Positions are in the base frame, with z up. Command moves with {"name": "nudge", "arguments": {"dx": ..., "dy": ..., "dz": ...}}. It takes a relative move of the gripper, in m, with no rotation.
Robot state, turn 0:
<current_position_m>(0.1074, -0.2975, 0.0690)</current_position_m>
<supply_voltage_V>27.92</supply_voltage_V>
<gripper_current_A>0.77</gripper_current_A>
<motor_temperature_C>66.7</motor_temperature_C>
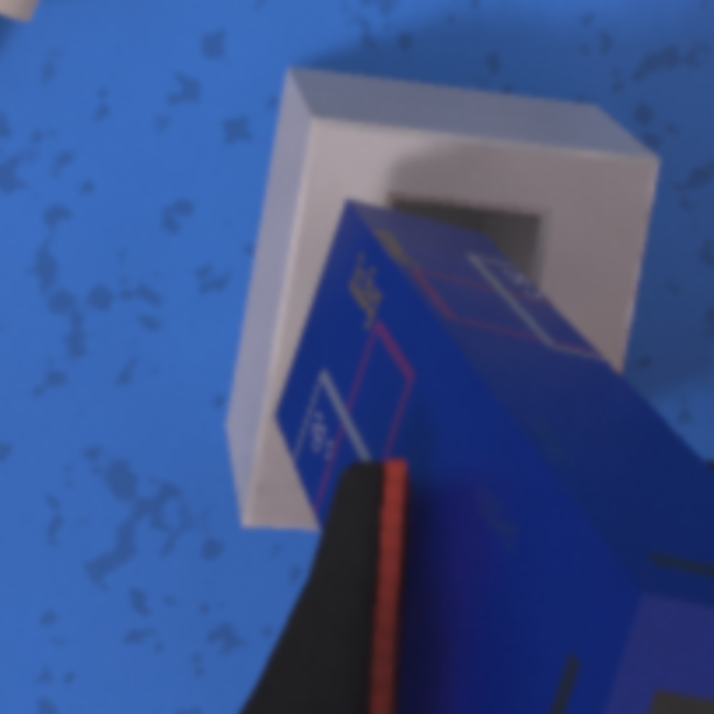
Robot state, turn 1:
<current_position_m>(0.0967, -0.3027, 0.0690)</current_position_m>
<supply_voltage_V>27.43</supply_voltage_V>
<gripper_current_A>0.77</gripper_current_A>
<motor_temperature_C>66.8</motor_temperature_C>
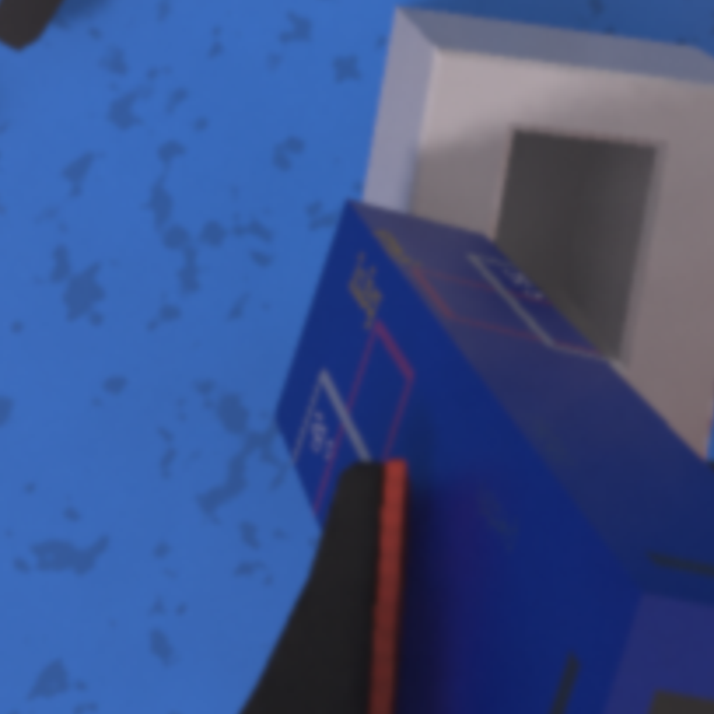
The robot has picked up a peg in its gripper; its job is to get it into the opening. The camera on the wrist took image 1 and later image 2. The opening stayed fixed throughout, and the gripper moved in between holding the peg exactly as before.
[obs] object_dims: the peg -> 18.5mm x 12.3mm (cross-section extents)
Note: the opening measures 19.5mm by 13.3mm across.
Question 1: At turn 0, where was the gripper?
(0.1074, -0.2975, 0.0690)
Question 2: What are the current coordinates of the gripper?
(0.0967, -0.3027, 0.0690)
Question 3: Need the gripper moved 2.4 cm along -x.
{"name": "nudge", "arguments": {"dx": -0.0240, "dy": 0.0000, "dz": 0.0000}}
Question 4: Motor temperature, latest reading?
66.8 C
